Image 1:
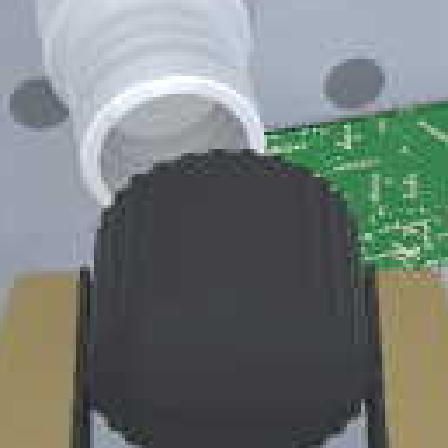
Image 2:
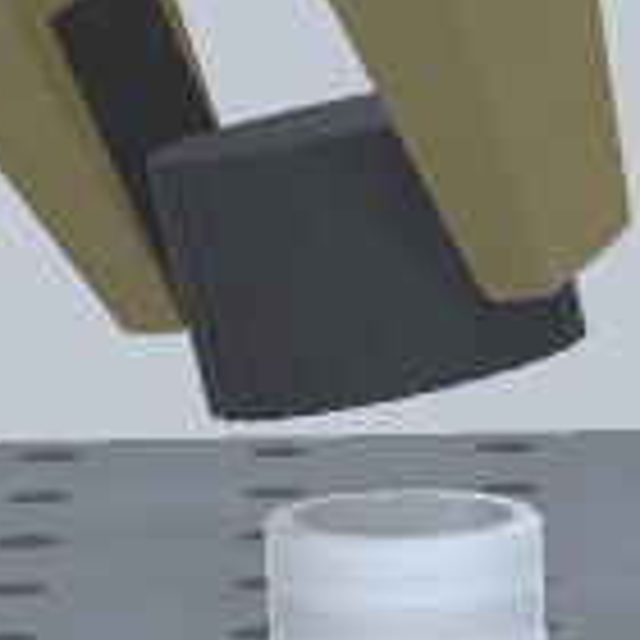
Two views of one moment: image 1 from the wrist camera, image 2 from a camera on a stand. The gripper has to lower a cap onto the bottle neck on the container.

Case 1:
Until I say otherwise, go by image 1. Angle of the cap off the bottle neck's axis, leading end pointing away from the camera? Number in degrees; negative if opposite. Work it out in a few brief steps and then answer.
Leading end at [227, 246]
10 mm back along its center line: [228, 348]
If it were straight, that would be at [251, 336]
The difference has a component of 8.2 px away from the camera
At about 10.3 px/mm, that's 8.2 / 10.3 = 0.8 mm
Its rear end leans asin(0.8 / 10) = 5° that way, so its leading end points toward the camera
So: -5
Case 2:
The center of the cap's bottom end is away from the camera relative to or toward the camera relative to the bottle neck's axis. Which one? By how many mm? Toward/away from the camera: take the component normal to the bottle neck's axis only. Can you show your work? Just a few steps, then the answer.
Image 1: leading end at [227, 246], bottle neck at [174, 157]
Image 2: leading end at [398, 373], bottle neck at [402, 515]
Let g be the gap along the axis, d the offset away from image 1's camera, and s the offset to the right in image 1
s ≈ 2.2 mm
In image 1 it looks 7.4 mm out along the axis: 0.6 g + 0.8 d - 0.01 s = 7.4
In image 2 it looks 7.2 mm out along the axis: 0.98 g - 0.15 d - 0.1 s = 7.2
Solving: g = 8.1 mm, d = 3.2 mm
So: 3.2 mm away
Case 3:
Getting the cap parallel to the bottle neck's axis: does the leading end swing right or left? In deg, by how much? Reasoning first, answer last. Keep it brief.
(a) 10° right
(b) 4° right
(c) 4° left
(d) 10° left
Leading end at [227, 246]
10 mm back along its center line: [228, 348]
If it were straight, that would be at [251, 336]
The difference has a component of 25.2 px left
At about 14.25 px/mm, that's 25.2 / 14.25 = 1.8 mm
Its rear end leans asin(1.8 / 10) = 10° that way, so its leading end points right
So: d
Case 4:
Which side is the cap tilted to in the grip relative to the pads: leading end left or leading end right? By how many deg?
0°
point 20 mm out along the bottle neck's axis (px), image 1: [216, 330]
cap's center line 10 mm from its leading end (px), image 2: [352, 179]
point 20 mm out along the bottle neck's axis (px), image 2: [385, 126]
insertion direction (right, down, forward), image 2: [0.00, 0.94, 0.35]
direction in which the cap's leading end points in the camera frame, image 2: [0.19, 0.92, 0.34]
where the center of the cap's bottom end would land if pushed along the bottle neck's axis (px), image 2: [405, 529]
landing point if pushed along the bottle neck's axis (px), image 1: [210, 182]
